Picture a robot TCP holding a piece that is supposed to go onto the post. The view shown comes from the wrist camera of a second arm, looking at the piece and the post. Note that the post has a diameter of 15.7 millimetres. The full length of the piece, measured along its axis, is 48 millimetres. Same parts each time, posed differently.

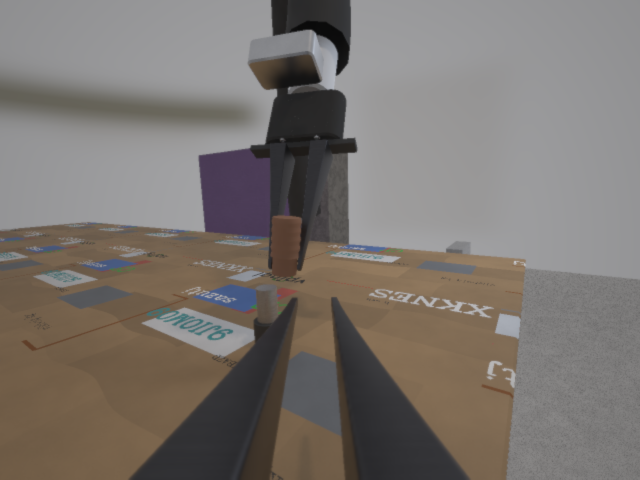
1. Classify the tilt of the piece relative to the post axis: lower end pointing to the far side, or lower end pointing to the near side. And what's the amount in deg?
1.9° to the far side
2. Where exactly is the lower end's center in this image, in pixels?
(284, 273)
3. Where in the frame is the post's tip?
(266, 287)
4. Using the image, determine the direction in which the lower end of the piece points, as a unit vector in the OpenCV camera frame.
[-0.07, 0.98, 0.18]

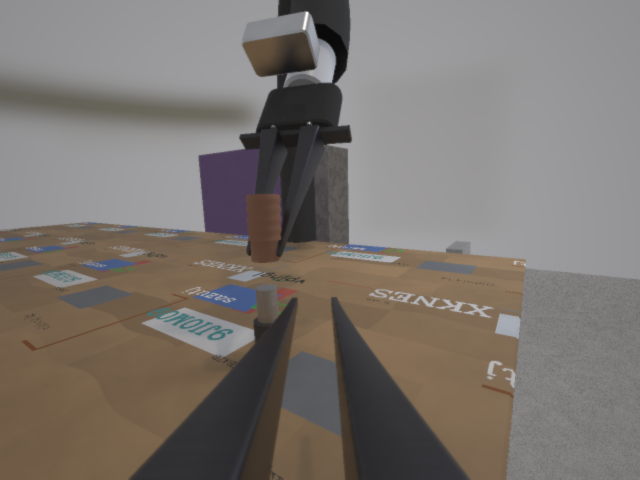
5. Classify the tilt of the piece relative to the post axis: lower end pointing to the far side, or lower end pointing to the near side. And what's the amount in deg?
2.8° to the near side
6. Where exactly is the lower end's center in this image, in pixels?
(265, 260)
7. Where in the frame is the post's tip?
(266, 287)
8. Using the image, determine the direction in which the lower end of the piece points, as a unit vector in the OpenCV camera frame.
[0.02, 0.99, 0.11]
